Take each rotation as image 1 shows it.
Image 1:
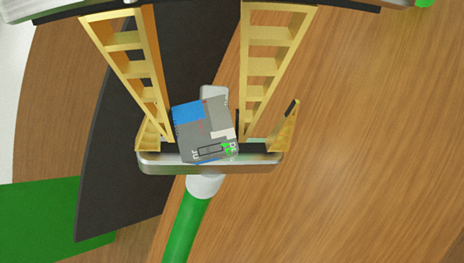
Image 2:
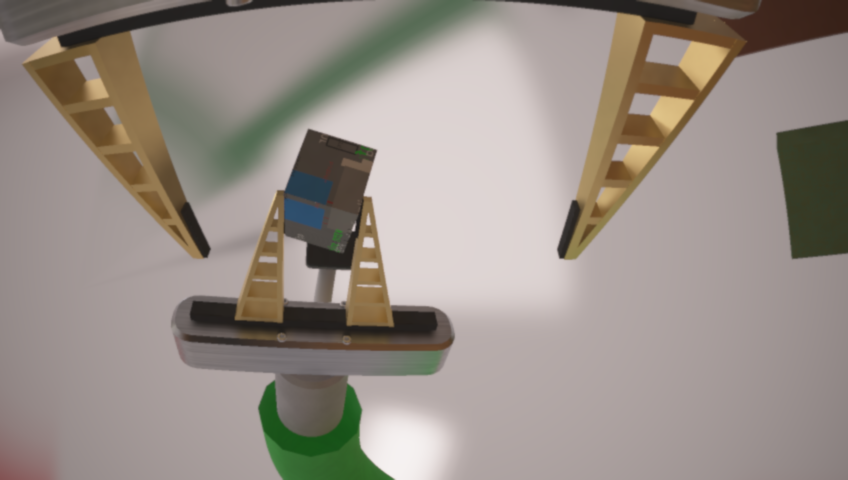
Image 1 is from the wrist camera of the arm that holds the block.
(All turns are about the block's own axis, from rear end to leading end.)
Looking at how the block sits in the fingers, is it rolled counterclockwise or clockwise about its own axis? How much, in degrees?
14 deg counterclockwise
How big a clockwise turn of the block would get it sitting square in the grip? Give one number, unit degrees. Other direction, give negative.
+14
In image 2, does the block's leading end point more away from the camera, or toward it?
toward
